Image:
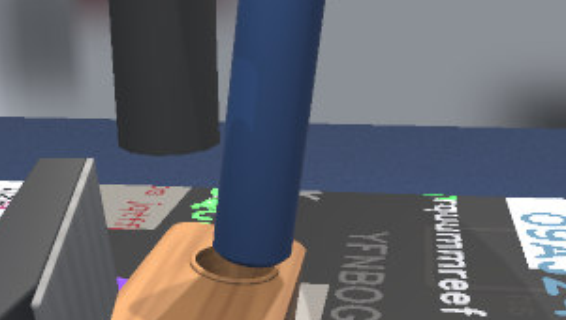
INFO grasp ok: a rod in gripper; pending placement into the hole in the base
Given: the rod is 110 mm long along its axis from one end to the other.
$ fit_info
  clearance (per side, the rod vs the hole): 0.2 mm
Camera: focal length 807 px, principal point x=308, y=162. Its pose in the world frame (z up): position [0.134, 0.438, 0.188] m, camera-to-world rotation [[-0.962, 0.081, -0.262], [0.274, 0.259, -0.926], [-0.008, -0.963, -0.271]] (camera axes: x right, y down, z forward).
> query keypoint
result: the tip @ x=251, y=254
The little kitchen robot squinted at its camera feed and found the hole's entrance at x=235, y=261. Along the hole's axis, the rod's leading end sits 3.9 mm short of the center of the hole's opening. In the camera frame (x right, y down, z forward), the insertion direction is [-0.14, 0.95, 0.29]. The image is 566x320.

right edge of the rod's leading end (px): x=284, y=257
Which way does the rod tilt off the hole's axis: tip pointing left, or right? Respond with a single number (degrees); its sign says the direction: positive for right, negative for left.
1
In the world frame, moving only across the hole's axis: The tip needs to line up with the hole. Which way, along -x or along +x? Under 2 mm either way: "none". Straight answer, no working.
+x
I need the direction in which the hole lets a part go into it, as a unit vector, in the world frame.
[0.14, -0.06, -0.99]
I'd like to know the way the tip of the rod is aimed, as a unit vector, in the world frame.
[0.13, -0.05, -0.99]
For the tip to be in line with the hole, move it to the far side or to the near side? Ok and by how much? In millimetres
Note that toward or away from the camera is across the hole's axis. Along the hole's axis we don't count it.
3.0 mm to the far side
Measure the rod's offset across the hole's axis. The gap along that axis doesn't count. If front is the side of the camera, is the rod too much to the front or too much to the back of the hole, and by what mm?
Too much to the front, 3.0 mm.
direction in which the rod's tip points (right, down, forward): [-0.13, 0.95, 0.28]
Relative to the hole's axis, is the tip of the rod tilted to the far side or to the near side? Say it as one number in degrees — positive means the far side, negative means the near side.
-1
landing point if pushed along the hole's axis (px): x=249, y=267
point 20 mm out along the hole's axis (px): x=244, y=190
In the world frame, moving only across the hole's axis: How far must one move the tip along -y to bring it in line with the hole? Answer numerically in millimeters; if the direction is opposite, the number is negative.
3.9
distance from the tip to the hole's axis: 5.0 mm
